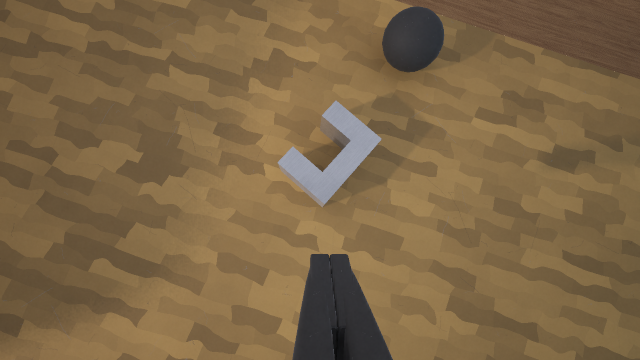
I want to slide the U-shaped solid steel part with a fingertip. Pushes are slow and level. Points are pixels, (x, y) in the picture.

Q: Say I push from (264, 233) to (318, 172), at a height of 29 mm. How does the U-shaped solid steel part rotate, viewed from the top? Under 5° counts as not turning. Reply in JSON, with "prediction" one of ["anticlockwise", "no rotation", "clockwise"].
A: {"prediction": "no rotation"}
